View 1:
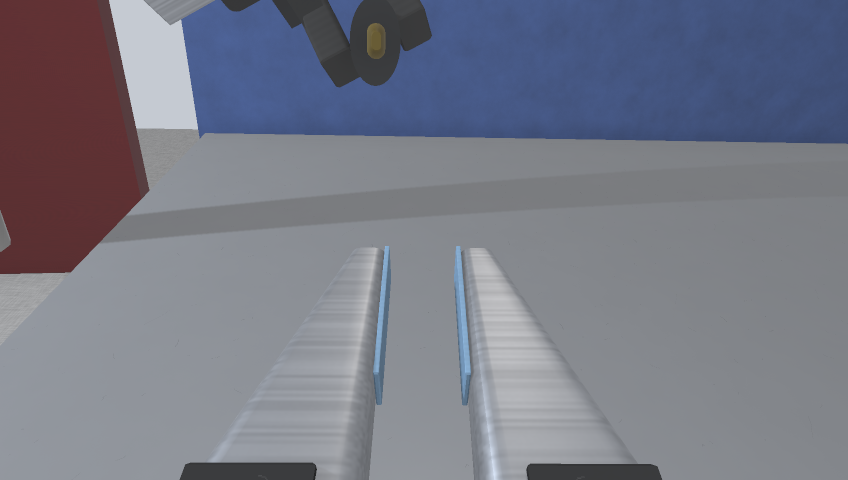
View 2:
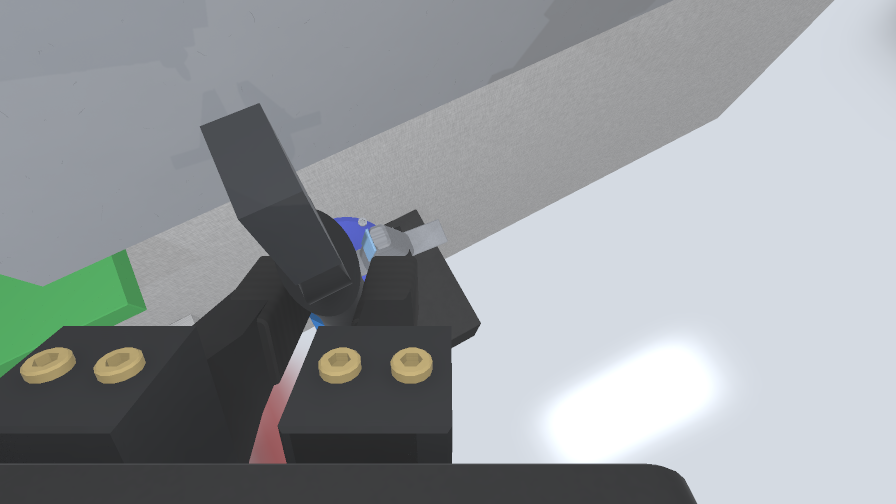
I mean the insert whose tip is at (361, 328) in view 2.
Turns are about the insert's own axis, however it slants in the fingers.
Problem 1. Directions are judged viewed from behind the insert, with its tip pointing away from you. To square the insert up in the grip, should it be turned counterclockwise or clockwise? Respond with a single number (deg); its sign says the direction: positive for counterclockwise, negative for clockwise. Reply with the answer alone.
-29
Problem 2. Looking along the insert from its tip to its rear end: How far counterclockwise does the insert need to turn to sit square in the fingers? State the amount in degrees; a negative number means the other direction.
29
